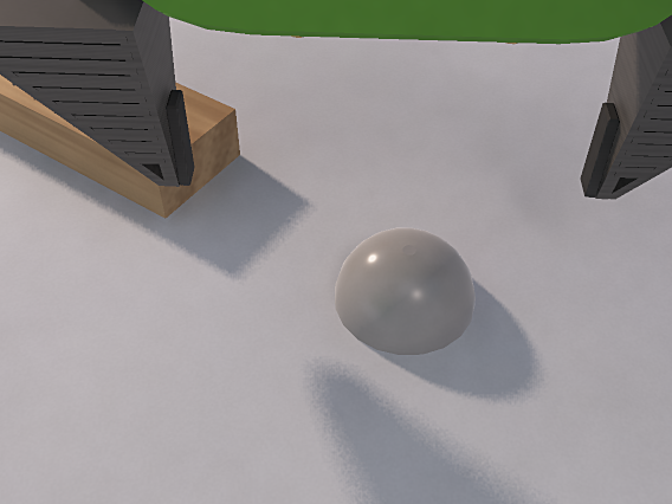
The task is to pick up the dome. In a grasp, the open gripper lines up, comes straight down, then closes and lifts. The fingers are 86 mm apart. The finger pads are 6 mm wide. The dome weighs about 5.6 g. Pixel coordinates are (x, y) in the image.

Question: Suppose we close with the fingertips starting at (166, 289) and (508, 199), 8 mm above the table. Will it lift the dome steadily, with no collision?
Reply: No.
